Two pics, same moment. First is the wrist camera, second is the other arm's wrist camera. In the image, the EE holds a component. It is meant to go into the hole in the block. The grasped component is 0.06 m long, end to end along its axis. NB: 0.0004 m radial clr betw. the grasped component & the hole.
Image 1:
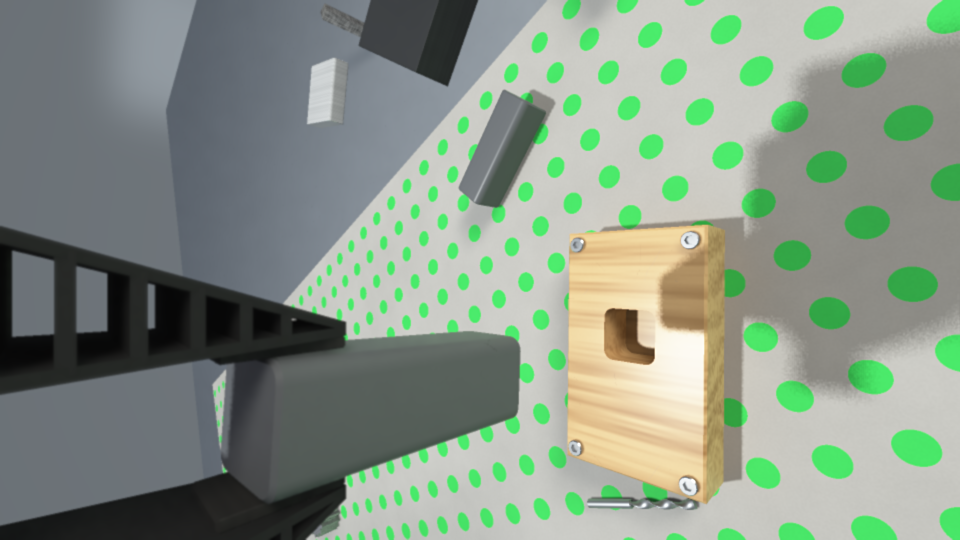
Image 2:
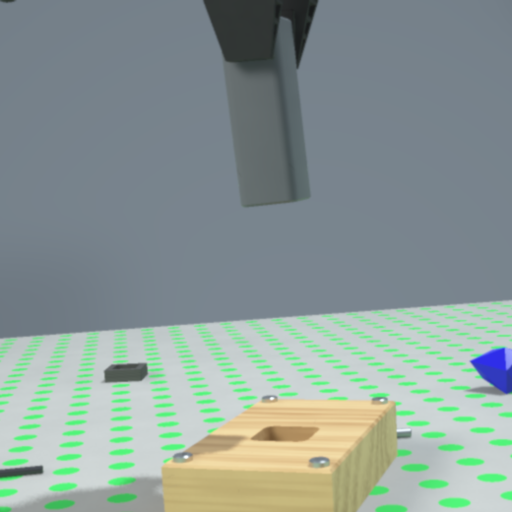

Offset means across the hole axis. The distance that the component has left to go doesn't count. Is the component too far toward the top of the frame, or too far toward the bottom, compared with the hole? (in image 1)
Too far toward the bottom
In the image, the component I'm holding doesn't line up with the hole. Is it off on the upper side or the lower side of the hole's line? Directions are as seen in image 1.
lower
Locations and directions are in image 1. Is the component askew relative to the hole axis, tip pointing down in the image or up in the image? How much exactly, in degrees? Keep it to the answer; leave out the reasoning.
2° down
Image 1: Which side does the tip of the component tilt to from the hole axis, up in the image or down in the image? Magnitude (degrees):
2° down
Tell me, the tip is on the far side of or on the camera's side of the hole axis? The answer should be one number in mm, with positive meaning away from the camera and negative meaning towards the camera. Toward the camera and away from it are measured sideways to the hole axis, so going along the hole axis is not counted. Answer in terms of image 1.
1.4
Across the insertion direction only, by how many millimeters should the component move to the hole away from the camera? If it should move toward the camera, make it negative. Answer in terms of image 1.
-1.4 mm
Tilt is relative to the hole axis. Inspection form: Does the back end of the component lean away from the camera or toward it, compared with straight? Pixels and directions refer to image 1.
The back end leans 4° toward the camera.
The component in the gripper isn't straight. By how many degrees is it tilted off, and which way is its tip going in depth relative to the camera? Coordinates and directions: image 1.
4°, tip away from the camera
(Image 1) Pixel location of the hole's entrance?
(628, 335)
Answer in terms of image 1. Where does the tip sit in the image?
(489, 372)
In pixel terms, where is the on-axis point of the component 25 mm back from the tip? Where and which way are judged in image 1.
(417, 386)
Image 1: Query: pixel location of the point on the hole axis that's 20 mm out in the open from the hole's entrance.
(605, 341)
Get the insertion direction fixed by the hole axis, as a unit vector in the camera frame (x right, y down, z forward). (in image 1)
[0.68, 0.02, 0.73]
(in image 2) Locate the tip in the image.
(276, 202)
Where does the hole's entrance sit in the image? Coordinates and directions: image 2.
(285, 433)
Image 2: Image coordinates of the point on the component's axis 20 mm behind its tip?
(269, 144)
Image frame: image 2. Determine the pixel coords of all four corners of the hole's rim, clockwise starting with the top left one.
(247, 440), (267, 425), (322, 427), (305, 442)
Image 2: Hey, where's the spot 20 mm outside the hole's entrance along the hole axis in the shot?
(282, 379)
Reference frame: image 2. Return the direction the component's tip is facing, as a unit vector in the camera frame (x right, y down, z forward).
[0.12, 0.97, 0.22]
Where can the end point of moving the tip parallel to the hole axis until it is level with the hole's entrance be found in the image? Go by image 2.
(289, 432)
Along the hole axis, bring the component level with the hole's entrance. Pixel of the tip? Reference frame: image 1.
(626, 339)
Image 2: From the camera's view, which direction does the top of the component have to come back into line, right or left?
Right
